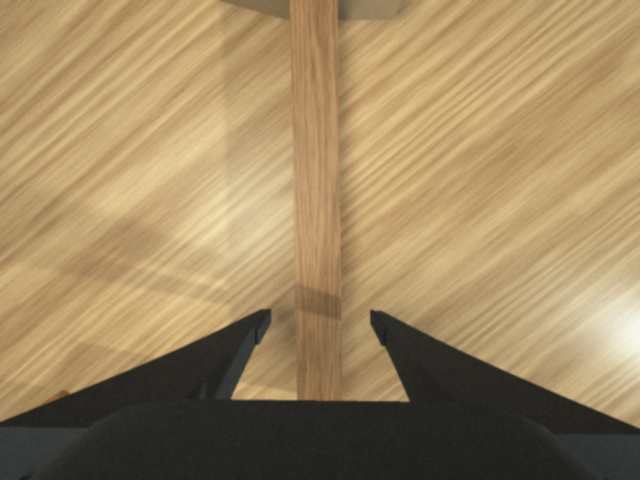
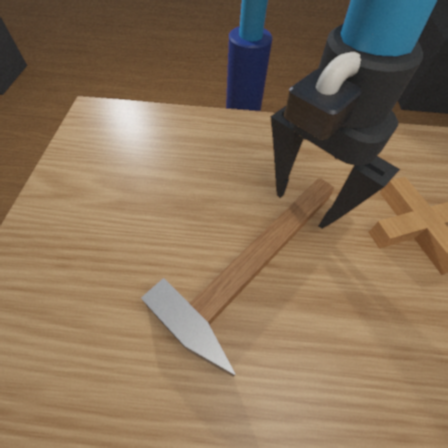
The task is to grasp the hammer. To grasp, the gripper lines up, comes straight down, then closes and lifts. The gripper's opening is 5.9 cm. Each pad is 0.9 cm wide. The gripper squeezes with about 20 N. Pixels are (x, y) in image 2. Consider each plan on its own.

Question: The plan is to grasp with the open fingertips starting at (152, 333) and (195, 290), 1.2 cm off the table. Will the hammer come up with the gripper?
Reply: Yes

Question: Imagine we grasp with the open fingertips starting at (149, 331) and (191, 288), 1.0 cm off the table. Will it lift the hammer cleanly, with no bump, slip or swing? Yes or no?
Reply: Yes
